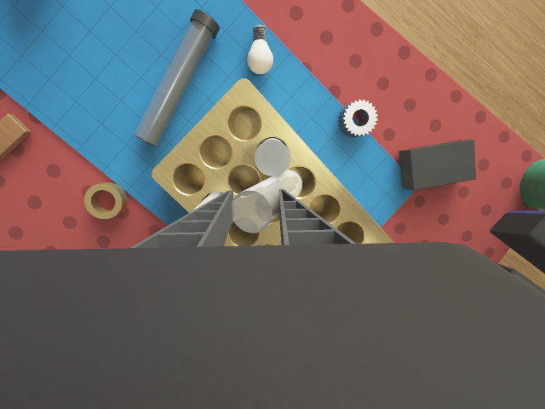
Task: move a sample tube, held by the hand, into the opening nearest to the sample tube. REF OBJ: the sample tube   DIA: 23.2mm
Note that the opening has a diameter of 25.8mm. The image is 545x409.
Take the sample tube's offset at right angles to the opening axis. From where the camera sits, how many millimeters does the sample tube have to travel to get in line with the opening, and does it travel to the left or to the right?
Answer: 9.4 mm, to the right
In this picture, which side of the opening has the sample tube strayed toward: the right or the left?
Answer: It has strayed toward the left.
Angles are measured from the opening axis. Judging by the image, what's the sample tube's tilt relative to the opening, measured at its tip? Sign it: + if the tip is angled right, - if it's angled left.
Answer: 16.6°
